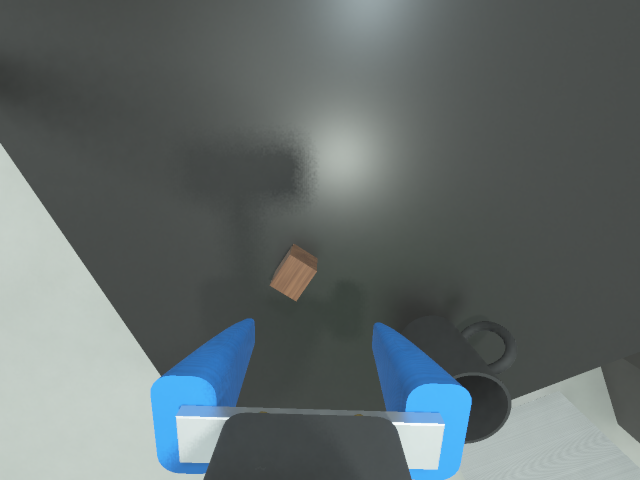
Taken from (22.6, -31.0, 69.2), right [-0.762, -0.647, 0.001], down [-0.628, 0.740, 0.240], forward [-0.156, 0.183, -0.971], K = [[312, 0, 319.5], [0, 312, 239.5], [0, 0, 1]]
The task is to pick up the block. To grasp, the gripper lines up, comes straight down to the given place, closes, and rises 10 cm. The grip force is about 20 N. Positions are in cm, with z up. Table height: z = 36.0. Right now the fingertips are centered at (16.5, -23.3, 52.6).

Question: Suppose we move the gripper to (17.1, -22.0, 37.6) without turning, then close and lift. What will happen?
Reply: It's held firmly, and lifts cleanly.

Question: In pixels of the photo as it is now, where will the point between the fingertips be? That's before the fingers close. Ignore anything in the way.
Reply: (304, 263)

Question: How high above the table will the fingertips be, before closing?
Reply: 1.6 cm

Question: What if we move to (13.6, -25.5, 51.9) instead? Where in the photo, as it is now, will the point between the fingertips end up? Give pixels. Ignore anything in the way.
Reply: (372, 330)

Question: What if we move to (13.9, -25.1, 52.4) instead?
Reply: (366, 334)

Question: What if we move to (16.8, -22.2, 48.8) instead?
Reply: (302, 312)

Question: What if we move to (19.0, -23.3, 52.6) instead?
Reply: (280, 308)

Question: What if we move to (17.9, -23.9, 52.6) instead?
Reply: (301, 312)

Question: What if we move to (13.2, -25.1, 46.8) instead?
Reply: (362, 302)

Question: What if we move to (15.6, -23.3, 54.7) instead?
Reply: (325, 364)

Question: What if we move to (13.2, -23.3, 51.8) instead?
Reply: (353, 356)
